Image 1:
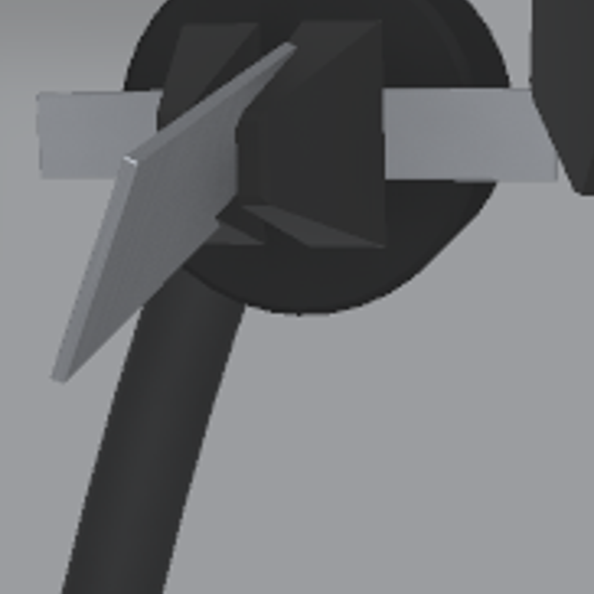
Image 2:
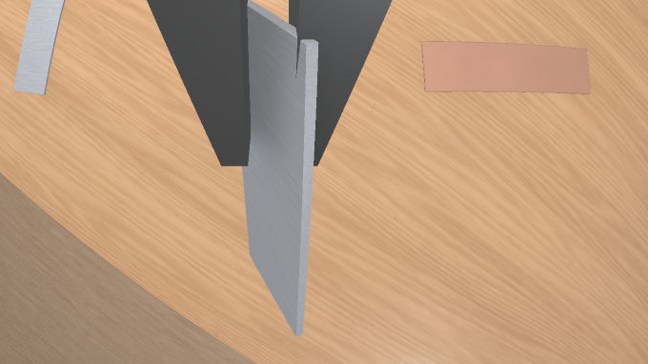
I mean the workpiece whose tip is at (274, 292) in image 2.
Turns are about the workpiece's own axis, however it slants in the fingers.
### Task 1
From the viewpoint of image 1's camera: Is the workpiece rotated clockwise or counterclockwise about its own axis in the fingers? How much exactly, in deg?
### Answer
clockwise, 24.4 deg
